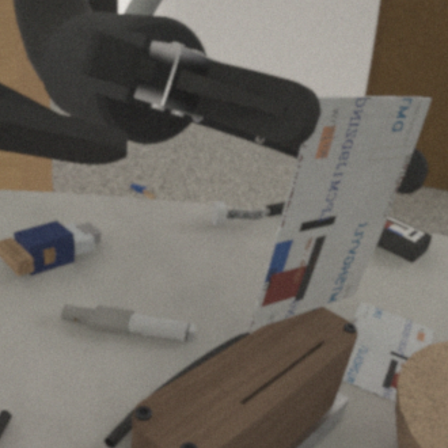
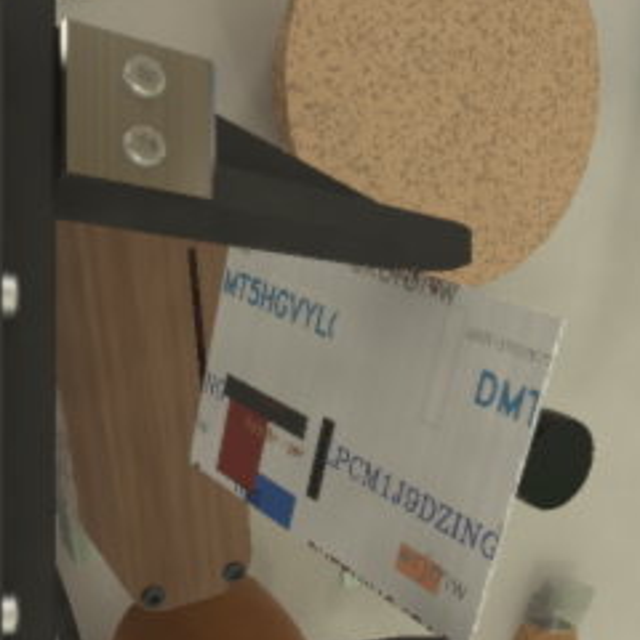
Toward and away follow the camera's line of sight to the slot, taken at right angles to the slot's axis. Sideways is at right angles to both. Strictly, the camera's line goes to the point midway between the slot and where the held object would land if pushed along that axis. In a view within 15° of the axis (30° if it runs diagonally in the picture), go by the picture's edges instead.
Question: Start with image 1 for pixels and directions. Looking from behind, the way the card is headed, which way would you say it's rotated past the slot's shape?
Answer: Clockwise.

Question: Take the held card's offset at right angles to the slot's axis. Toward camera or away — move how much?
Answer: 12.1 mm toward the camera.

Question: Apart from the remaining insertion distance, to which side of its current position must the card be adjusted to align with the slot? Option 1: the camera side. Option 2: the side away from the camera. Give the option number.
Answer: 1

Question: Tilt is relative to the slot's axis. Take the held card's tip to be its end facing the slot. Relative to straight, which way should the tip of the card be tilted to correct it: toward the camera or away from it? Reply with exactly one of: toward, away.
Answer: toward

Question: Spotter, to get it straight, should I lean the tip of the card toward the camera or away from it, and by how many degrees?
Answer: Toward the camera, 6°

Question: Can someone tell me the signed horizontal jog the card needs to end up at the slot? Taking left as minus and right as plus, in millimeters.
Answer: -1.1 mm

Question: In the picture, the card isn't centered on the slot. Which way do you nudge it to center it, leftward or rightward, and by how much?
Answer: Leftward, 1.1 mm

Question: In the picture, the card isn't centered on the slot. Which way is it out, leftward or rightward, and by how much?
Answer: Rightward, 1.1 mm

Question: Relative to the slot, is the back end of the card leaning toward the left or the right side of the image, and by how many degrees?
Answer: Toward the right side, 5 degrees
